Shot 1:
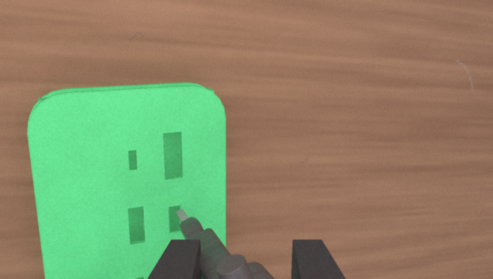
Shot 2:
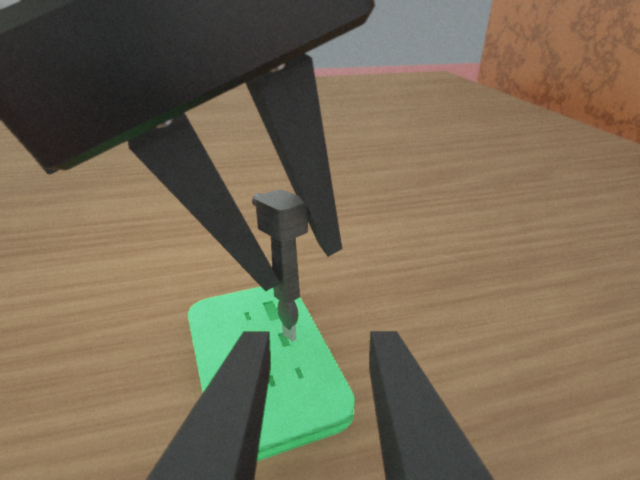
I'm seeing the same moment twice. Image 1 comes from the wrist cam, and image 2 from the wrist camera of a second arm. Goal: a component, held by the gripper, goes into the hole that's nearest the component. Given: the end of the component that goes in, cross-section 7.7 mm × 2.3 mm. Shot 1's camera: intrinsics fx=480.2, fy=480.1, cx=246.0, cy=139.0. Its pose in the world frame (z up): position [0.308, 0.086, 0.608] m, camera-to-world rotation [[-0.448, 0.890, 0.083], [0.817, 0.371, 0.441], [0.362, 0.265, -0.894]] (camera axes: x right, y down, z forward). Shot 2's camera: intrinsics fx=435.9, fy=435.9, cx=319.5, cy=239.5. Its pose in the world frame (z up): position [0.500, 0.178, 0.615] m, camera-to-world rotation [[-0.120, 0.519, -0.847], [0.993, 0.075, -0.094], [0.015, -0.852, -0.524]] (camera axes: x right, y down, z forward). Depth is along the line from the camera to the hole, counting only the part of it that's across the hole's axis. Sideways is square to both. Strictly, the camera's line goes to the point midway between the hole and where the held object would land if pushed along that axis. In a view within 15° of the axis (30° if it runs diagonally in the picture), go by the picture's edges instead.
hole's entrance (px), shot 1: (175, 219)
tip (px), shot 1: (183, 219)
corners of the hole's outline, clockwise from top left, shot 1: (169, 207), (180, 206), (180, 231), (170, 233)
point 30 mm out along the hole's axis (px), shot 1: (201, 266)
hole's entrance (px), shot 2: (284, 339)
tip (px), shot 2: (289, 337)
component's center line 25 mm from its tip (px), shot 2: (286, 292)
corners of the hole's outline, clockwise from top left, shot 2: (278, 333), (284, 332), (290, 344), (283, 346)
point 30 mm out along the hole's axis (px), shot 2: (282, 288)
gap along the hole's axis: 0.5 mm
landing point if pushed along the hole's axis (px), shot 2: (289, 338)
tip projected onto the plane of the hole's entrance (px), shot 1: (183, 219)
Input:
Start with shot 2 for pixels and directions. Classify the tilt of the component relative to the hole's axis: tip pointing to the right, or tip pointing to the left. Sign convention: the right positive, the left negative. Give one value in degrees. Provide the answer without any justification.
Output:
+1
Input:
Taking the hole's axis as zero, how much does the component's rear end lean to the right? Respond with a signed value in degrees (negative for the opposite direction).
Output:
-1
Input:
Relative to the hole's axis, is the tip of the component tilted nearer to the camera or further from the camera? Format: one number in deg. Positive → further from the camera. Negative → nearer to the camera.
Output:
-4
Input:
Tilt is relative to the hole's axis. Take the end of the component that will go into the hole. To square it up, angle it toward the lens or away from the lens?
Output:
Away from the lens
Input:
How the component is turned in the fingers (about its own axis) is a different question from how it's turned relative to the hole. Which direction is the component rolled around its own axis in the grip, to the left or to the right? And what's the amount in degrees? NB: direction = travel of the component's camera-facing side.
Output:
22° right
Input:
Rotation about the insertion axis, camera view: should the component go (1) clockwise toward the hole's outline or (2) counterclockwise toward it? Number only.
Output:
1
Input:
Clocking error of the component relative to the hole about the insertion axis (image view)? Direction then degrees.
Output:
CCW 21 deg
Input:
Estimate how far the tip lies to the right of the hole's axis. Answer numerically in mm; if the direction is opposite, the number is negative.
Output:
+2.5
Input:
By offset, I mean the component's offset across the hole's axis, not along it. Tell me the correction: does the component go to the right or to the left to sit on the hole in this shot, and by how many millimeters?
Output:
To the left, 2.5 millimeters
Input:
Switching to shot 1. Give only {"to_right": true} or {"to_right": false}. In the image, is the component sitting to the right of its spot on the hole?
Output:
{"to_right": true}
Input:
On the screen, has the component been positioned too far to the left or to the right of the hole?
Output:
It has been positioned too far to the right.
